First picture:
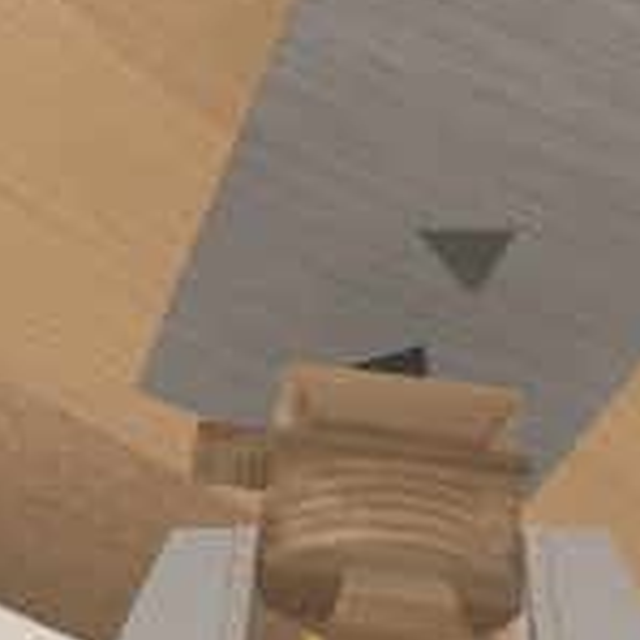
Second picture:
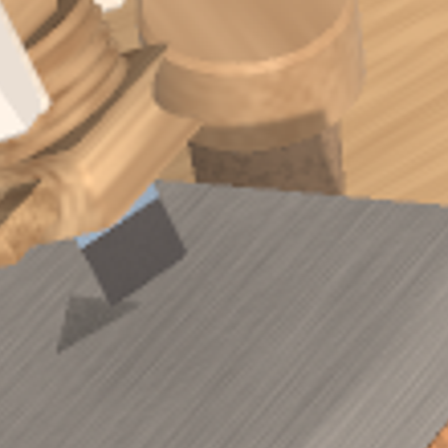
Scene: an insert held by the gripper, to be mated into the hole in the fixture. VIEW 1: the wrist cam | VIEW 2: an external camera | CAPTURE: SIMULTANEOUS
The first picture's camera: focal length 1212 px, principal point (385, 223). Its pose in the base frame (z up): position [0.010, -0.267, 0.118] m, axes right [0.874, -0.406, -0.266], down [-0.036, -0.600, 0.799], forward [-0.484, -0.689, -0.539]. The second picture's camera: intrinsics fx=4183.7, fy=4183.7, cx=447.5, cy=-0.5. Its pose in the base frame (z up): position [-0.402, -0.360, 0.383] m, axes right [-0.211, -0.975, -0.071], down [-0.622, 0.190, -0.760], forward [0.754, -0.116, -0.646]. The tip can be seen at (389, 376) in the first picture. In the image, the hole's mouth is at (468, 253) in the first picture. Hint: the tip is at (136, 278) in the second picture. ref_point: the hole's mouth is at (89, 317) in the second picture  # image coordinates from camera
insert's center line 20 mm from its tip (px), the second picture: (59, 127)
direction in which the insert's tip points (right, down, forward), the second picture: [0.40, 0.86, 0.30]
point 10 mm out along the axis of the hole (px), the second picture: (57, 249)
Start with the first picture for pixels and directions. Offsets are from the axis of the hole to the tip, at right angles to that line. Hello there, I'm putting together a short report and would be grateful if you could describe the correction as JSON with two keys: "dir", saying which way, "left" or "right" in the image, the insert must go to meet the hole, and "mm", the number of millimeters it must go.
{"dir": "right", "mm": 6.4}
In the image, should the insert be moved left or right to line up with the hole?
Right
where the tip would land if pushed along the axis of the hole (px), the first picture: (400, 322)
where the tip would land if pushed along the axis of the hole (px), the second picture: (166, 342)
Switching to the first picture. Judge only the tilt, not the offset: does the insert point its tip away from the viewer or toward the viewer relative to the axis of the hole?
away
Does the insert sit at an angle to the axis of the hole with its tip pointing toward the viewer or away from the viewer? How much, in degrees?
away, 7.4 deg
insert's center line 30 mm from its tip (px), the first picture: (390, 579)
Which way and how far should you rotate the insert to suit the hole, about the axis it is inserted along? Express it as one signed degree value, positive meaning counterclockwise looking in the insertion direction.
-13.5°
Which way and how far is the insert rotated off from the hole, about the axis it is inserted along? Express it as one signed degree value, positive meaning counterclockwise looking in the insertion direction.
+13.5°
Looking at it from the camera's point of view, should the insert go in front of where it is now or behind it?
front
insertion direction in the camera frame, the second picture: [0.33, 0.81, 0.48]
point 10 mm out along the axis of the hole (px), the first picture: (459, 311)
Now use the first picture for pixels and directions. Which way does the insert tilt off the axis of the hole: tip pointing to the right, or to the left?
left
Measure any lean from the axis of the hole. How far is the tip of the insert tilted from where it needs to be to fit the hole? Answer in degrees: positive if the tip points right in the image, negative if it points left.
-8.0°
